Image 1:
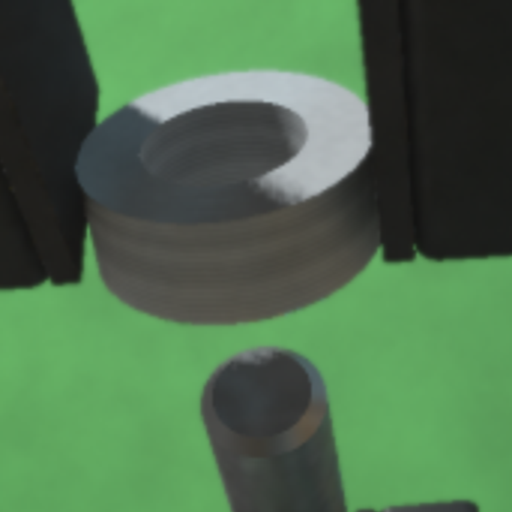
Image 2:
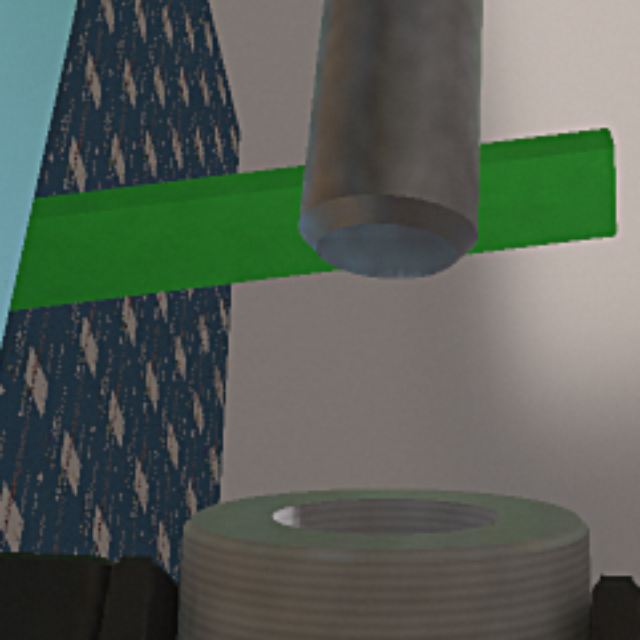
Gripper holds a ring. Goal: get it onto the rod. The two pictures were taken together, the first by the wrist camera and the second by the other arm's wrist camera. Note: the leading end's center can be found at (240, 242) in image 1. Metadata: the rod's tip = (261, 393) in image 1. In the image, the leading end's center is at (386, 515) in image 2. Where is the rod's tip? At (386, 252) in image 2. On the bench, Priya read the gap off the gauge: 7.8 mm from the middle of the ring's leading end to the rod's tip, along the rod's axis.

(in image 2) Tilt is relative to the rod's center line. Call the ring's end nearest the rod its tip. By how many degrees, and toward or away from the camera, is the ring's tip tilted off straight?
20 degrees, toward the camera.
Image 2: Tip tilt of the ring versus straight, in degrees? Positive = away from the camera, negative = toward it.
-20°
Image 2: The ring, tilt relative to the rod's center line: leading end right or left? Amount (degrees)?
left, 3°
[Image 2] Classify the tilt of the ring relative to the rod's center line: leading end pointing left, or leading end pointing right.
left
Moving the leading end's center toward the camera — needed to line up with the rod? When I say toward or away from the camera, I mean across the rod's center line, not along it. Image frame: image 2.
yes
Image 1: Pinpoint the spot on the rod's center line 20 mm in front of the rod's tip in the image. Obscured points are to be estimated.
(200, 137)
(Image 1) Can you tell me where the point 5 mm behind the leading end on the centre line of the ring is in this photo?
(225, 152)
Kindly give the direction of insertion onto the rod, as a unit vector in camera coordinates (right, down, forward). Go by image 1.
[0.15, 0.58, 0.80]
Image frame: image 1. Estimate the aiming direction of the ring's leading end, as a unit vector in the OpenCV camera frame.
[0.14, 0.82, 0.55]
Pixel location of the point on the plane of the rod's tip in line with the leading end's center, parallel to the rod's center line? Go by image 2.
(399, 291)
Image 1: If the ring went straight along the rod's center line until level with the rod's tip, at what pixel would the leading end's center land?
(260, 331)
